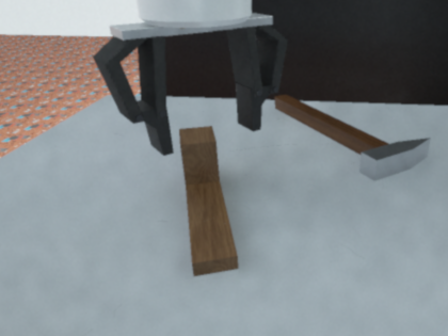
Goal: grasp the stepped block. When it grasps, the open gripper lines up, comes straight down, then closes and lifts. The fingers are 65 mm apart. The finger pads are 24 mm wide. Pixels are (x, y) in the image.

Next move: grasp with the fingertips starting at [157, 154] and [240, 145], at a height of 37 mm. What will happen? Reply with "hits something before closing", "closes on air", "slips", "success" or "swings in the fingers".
success
